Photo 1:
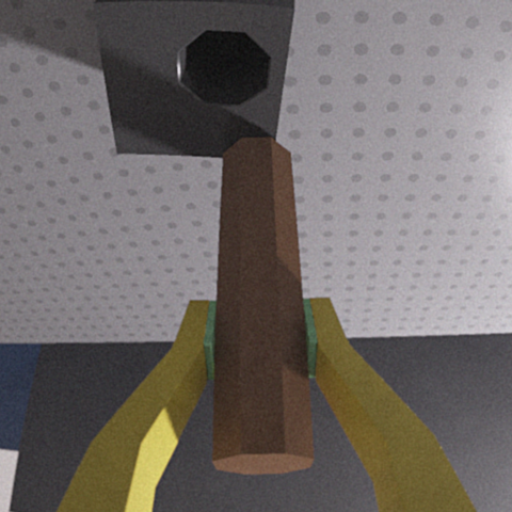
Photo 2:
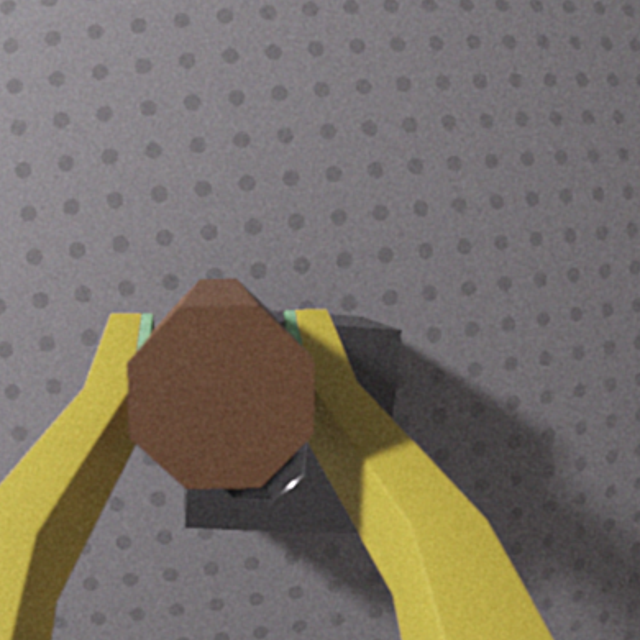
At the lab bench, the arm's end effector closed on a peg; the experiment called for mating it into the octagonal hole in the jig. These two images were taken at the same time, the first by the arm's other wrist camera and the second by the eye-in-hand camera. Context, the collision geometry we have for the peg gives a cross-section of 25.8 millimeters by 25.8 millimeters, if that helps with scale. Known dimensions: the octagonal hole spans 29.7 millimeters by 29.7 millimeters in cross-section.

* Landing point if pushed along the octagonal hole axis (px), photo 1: (257,158)
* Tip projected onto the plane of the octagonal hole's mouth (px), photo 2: (218,322)
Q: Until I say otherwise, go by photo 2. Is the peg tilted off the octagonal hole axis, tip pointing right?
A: Yes
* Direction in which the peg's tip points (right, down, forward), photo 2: [-0.02, -0.12, 0.99]
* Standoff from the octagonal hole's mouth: 2.7 mm
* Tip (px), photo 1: (257,163)
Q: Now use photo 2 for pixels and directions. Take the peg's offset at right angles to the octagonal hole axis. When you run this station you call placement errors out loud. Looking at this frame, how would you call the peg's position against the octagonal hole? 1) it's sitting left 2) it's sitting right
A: 1
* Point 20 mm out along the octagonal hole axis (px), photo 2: (264,473)
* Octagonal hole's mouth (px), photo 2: (256,453)
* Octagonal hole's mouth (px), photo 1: (223,69)
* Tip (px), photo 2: (219,322)
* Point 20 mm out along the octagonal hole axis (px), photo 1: (217,102)
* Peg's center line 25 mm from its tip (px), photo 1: (257,210)
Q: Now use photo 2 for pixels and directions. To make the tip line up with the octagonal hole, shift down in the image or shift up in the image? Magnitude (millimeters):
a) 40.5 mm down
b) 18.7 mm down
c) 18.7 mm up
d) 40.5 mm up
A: a
